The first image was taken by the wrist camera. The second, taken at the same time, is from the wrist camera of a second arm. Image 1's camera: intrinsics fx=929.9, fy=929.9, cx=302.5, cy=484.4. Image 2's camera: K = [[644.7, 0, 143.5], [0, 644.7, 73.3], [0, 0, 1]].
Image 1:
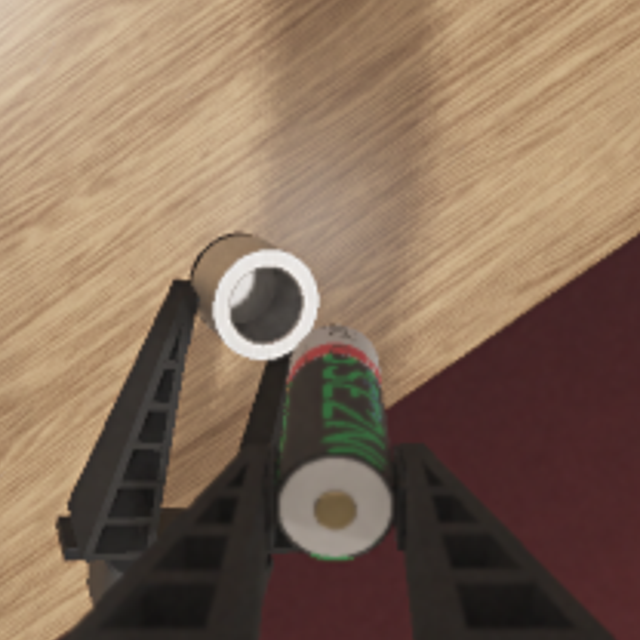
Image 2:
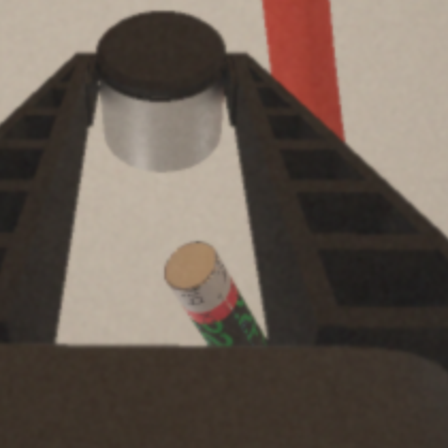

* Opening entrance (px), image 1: [267, 306]
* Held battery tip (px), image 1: [334, 367]
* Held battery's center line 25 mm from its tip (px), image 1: [334, 407]
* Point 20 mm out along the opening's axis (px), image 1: [290, 323]
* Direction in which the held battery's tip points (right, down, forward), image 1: [0.03, -0.45, 0.89]
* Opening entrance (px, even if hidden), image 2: [162, 128]
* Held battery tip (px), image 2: [190, 264]
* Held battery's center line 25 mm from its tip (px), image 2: [215, 305]
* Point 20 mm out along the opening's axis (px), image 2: [163, 175]
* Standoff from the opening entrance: 0.0703 m
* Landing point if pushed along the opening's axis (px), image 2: [192, 121]
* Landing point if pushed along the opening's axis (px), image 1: [241, 295]

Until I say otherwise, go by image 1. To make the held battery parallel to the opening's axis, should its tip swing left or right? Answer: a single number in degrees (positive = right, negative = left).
-23

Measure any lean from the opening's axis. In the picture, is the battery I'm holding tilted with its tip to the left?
No

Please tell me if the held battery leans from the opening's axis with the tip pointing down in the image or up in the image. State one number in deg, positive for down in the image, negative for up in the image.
-1

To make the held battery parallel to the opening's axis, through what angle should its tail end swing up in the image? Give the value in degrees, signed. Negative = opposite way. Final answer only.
1

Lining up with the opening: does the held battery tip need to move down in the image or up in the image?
Down

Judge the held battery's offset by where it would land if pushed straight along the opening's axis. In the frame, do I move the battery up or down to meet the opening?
down

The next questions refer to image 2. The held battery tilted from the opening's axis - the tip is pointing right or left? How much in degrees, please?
23° left

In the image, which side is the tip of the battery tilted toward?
Left

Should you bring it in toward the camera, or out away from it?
In toward the camera

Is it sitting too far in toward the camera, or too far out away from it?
Too far out away from it
